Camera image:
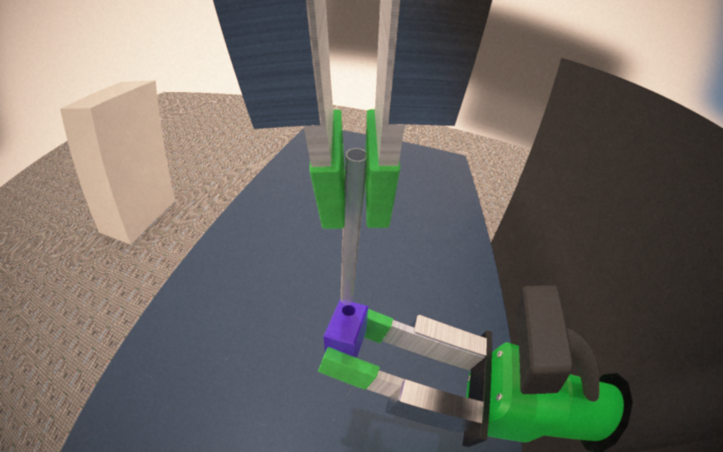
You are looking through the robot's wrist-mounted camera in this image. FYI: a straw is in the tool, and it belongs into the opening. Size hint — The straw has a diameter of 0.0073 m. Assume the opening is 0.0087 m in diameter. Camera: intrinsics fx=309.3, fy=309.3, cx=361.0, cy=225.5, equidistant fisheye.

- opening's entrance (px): (348, 310)
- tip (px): (346, 299)
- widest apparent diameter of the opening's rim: 14 px
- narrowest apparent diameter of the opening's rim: 11 px
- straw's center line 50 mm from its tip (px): (350, 252)
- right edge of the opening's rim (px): (355, 310)
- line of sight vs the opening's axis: 38 degrees
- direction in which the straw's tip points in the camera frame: [-0.07, 0.64, 0.77]
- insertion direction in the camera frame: [-0.05, 0.80, 0.60]
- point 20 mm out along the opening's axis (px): (349, 289)
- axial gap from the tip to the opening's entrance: 10.6 mm
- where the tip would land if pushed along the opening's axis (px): (346, 310)
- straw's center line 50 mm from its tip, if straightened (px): (348, 233)

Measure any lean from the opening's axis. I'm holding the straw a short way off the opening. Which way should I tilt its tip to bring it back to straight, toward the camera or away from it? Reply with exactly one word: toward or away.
toward

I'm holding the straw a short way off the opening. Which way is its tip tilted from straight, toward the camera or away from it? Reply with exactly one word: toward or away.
away

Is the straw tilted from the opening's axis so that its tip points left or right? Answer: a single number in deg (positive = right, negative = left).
-1

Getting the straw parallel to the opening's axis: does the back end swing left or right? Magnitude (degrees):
left, 1 degree

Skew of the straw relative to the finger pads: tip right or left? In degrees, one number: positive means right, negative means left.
-4
